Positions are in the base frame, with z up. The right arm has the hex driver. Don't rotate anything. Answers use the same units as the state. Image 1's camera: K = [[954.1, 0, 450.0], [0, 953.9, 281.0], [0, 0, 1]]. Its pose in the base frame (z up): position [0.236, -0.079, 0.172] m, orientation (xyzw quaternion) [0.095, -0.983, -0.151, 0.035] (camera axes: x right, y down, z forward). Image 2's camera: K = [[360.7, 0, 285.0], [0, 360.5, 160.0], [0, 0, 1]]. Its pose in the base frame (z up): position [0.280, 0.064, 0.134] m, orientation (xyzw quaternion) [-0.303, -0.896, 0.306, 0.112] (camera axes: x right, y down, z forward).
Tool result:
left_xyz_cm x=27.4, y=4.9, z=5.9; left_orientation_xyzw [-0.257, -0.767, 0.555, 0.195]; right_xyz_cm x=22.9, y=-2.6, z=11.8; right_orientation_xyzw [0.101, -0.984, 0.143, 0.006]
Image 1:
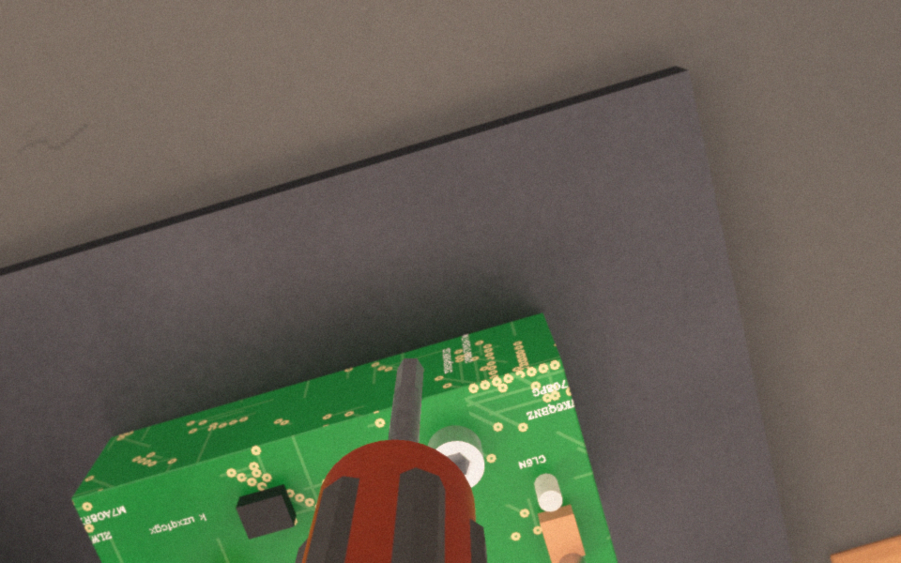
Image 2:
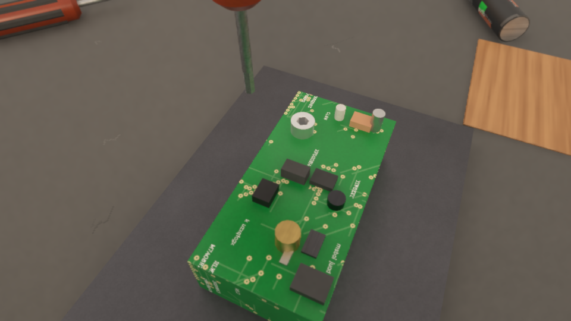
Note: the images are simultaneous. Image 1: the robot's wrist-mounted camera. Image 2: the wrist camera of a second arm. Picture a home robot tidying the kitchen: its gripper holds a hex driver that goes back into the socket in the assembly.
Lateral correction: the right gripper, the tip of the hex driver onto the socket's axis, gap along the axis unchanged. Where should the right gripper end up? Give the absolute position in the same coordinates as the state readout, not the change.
x=21.8, y=-0.8, z=11.8
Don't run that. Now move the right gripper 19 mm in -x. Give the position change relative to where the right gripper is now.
x=-1.9, y=0.0, z=0.0
